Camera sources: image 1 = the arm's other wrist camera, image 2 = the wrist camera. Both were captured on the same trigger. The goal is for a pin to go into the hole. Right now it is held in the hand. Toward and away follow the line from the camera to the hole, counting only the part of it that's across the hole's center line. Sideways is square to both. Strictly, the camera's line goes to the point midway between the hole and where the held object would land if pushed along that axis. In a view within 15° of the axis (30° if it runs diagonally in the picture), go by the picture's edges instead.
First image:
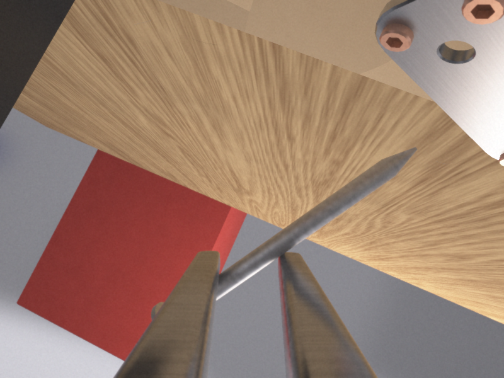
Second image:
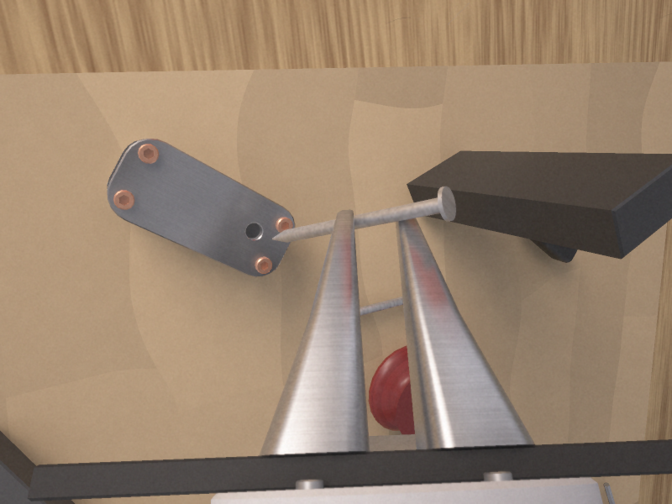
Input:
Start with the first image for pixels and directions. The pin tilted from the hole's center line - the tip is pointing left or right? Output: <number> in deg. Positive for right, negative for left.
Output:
34

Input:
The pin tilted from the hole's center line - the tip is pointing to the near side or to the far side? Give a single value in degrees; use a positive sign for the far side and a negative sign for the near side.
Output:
-5

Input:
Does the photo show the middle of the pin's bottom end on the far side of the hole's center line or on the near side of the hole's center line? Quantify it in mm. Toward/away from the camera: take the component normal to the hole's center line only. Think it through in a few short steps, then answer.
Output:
The first image: tip at (416, 148), hole at (455, 52)
The second image: tip at (272, 238), hole at (254, 231)
Let g be the gap along the axis, d the offset away from the first image's camera, and s the offset to the right in the first image
s ≈ -0.5 mm
In the first image it looks 15.5 mm out along the axis: 0.8 g + 0.6 d = 15.5
In the second image it looks 5.8 mm out along the axis: 0.31 g - 0.76 d - 0.58 s = 5.8
Solving: g = 19.0 mm, d = 0.5 mm
Answer: 0.5 mm to the far side
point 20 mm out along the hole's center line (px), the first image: (417, 154)
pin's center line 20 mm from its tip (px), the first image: (318, 216)
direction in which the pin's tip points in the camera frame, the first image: [0.80, -0.59, -0.15]
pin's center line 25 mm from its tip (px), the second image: (340, 225)
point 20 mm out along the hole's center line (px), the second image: (272, 242)
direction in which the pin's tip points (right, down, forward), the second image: [-0.81, 0.13, 0.58]
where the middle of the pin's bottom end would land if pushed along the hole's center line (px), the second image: (255, 229)
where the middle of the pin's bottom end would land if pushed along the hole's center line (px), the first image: (451, 54)
